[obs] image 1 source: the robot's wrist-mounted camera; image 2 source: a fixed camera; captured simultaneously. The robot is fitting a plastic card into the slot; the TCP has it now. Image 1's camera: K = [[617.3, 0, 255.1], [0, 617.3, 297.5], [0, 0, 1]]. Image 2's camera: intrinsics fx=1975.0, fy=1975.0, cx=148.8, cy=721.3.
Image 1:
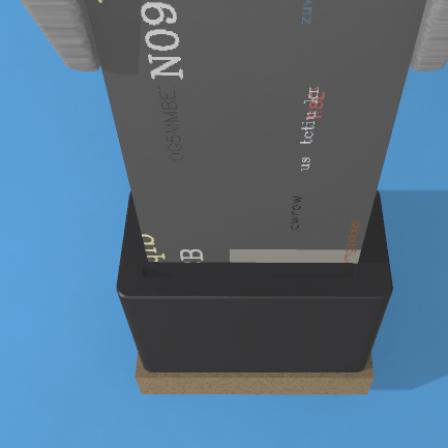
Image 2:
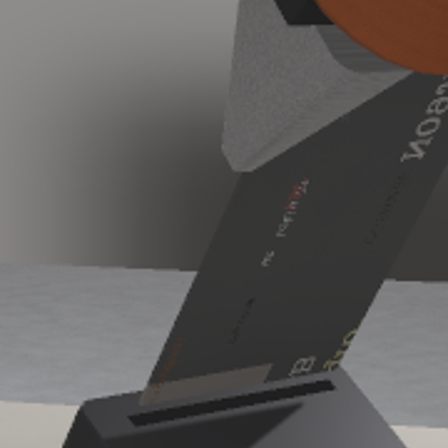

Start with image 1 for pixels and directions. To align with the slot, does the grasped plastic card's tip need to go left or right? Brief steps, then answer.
Leading end at (253, 261), slot at (249, 271)
Gap along the axis ≈ 4.8 mm
Pushed straight in, it lands at (253, 271)
Its miss has a component of 4.1 px right
Scale that way ≈ 3.77 px/mm
Offset = 4.1 / 3.77 = 1.1 mm
Answer: Left

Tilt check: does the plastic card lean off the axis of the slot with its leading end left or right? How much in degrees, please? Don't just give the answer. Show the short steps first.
Leading end at (253, 261)
50 mm back along its center line: (254, 110)
If it were straight, that would be at (252, 108)
The difference has a component of 1.8 px right
At about 5.27 px/mm, that's 1.8 / 5.27 = 0.3 mm
Its back end leans asin(0.3 / 50) = 0° that way
Answer: 0°

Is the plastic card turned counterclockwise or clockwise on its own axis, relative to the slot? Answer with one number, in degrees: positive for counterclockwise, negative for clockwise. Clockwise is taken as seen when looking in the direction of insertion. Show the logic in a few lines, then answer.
Across its leading end, its midline runs from (153, 261) to (352, 262)
Matched to the slot, that would run from (153, 261) to (352, 262)
So it's rolled about 0°
Answer: 0

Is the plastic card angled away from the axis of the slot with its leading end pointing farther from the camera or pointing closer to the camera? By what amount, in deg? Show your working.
If it were straight, the plastic card would be seen about 35° from end-on
It's seen about 35° from end-on
Its back end leans 35 - 35 = 0°
Answer: 0°

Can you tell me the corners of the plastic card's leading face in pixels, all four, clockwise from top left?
(154, 259), (351, 260), (352, 263), (153, 262)

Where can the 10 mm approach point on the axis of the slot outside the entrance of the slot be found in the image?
(248, 249)

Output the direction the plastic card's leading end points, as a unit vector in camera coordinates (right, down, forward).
[-0.01, 0.52, 0.85]

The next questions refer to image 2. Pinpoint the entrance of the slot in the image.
(236, 402)

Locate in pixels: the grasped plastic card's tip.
(240, 386)

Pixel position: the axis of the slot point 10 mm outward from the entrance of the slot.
(253, 367)

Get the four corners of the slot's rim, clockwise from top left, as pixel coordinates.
(127, 416), (329, 379), (337, 389), (135, 427)

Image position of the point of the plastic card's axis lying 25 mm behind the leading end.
(285, 295)

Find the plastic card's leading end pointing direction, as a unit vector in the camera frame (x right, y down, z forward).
[-0.33, 0.61, 0.72]

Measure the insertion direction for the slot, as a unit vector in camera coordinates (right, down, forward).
[-0.34, 0.61, 0.72]

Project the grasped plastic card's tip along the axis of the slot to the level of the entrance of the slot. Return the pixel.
(232, 402)
